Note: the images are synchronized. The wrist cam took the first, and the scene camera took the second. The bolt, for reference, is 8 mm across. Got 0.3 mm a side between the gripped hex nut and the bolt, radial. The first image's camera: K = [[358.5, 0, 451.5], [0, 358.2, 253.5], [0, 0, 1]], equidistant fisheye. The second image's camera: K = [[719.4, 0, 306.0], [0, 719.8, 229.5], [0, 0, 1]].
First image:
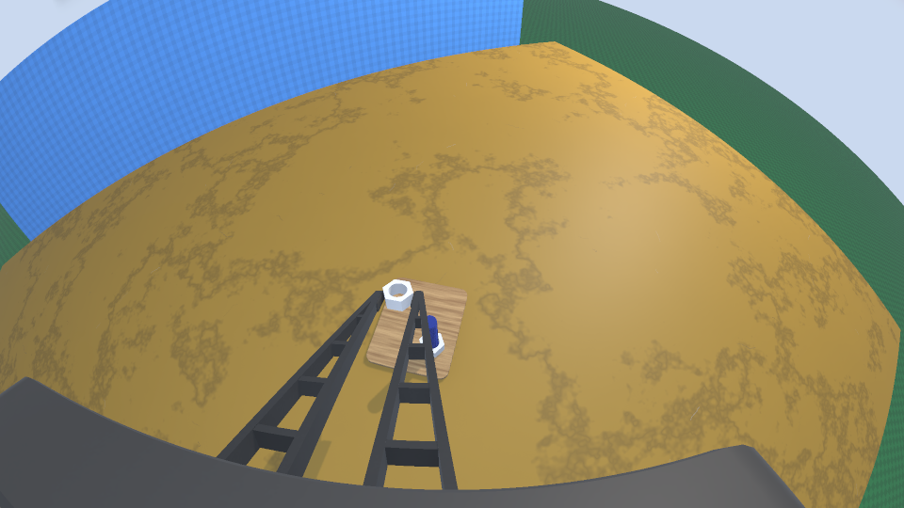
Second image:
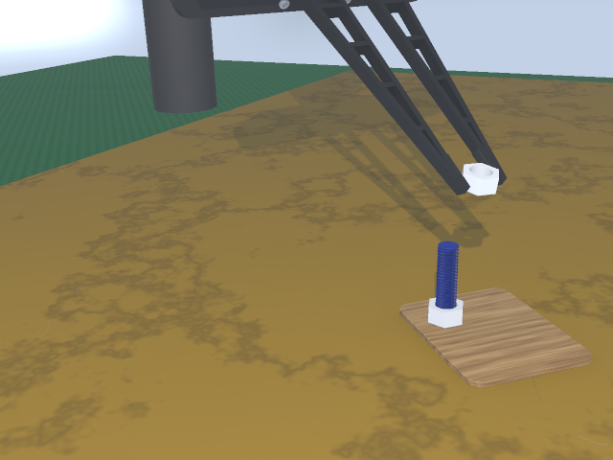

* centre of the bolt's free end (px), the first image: (429, 321)
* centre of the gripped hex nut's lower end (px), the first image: (399, 300)
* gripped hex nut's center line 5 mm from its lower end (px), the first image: (398, 292)
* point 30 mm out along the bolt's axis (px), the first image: (425, 289)
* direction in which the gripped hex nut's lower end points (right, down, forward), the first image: [-0.01, 0.77, 0.64]
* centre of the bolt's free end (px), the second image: (448, 244)
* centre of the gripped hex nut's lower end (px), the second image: (477, 187)
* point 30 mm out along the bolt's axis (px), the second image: (451, 167)
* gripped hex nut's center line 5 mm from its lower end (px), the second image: (480, 175)
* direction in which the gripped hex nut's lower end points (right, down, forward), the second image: [-0.06, 0.86, 0.51]
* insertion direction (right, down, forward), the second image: [0.03, 0.93, 0.36]
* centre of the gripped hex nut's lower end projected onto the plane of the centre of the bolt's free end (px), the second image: (475, 237)
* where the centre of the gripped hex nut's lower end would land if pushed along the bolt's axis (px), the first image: (404, 320)

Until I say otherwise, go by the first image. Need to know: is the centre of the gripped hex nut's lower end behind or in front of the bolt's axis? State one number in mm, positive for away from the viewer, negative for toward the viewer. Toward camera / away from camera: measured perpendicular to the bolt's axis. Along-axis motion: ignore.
+3.1

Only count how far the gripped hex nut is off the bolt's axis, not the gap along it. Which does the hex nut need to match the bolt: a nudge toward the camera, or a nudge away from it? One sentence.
It needs a nudge toward the camera.

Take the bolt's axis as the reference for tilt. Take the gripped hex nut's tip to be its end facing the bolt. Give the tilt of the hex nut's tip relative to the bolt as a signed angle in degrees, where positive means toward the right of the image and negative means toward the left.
-2.7°

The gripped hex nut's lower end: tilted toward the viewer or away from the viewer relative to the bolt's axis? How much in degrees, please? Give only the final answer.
toward, 11.2°

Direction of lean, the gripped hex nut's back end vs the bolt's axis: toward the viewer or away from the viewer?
away

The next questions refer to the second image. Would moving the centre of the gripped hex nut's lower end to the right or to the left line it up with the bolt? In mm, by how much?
left, 9.8 mm

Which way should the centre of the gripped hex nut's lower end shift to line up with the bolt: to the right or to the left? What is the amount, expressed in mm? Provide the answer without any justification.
left, 9.8 mm
